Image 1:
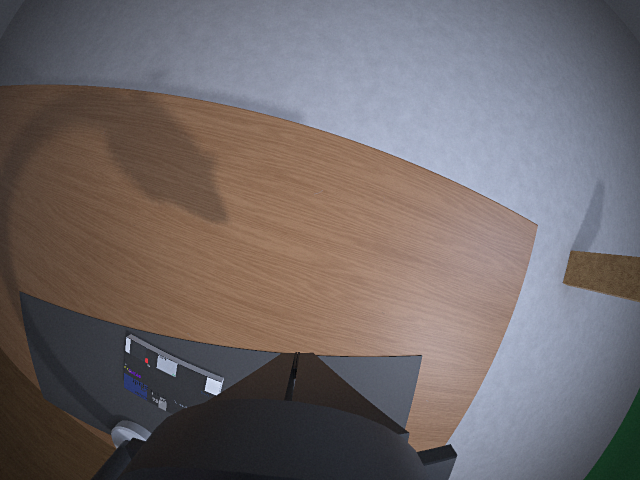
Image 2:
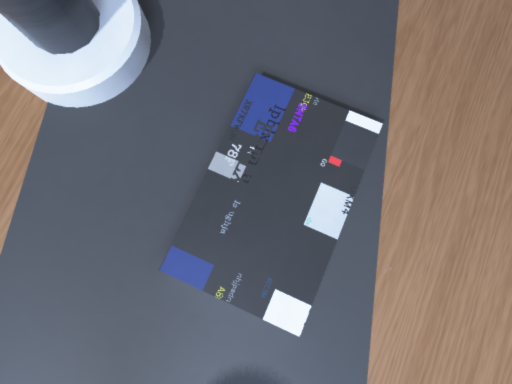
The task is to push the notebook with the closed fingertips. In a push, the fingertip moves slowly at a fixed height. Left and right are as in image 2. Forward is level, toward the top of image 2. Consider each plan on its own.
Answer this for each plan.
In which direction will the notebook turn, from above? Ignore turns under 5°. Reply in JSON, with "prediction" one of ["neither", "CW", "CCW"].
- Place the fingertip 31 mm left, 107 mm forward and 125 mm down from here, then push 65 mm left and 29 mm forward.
{"prediction": "CW"}
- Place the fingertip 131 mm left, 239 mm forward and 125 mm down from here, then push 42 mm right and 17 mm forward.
{"prediction": "CW"}
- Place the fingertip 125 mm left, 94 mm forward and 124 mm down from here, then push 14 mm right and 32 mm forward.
{"prediction": "neither"}
